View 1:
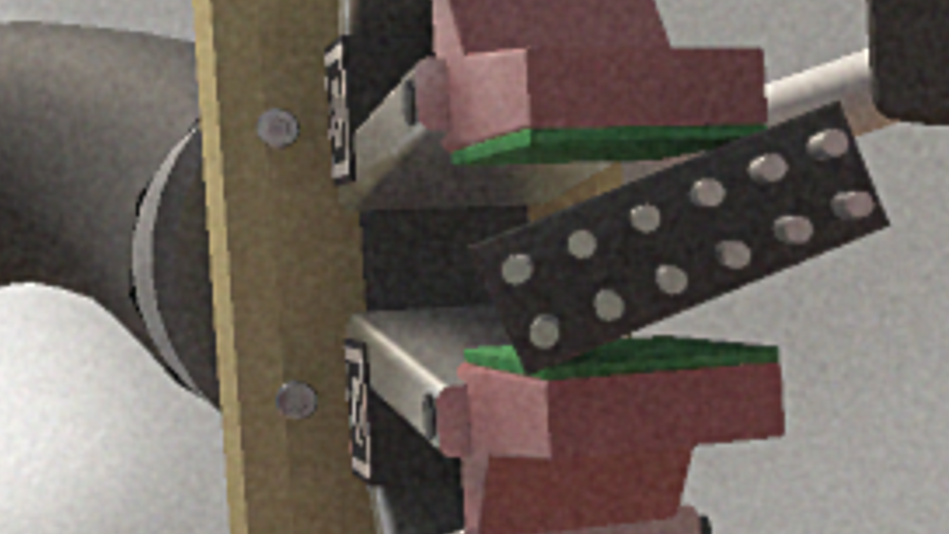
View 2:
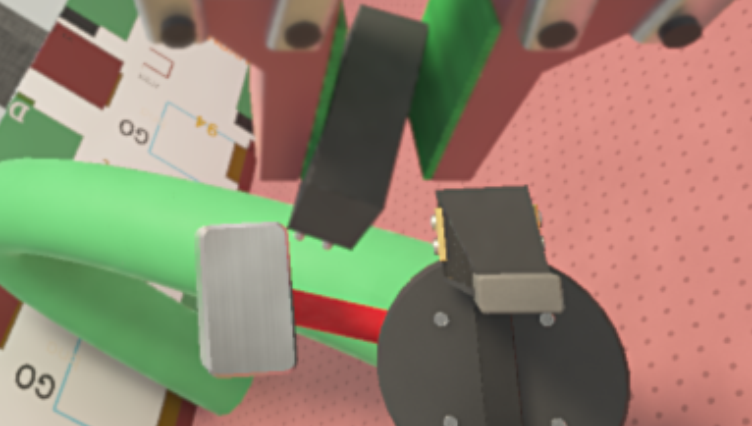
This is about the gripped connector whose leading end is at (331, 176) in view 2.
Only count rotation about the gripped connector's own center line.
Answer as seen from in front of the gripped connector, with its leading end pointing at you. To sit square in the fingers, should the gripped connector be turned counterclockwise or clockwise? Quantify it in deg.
clockwise, 20°
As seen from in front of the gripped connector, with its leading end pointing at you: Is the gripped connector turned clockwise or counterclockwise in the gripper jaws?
counterclockwise
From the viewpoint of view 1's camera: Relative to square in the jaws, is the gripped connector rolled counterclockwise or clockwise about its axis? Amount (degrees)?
counterclockwise, 20°
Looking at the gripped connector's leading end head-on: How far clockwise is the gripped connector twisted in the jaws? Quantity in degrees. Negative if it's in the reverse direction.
-20
